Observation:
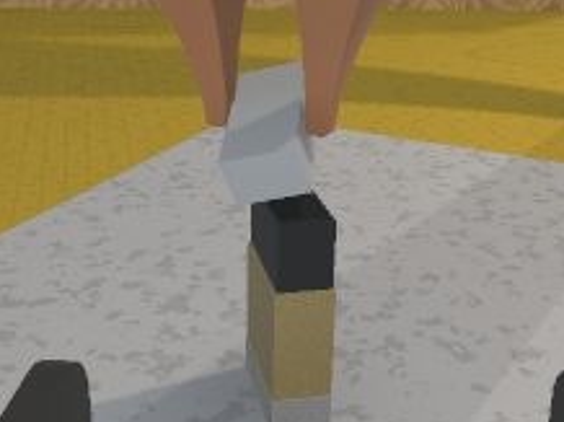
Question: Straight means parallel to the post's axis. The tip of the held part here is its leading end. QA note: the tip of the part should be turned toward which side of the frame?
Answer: Left

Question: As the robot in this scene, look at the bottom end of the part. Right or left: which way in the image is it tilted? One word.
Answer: right

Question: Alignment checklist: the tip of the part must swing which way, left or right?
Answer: left

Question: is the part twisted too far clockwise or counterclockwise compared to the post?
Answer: clockwise

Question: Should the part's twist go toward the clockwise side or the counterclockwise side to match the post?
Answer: counterclockwise

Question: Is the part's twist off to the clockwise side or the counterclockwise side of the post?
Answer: clockwise

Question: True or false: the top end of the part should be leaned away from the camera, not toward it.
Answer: True

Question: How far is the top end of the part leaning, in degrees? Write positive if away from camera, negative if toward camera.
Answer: -19°

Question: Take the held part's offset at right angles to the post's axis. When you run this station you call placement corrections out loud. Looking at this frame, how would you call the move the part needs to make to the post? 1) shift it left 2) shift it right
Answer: 2

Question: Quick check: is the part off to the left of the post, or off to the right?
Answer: It's off to the left.

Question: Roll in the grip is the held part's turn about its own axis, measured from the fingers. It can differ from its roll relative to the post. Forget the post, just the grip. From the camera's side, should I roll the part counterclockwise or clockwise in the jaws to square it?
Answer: clockwise
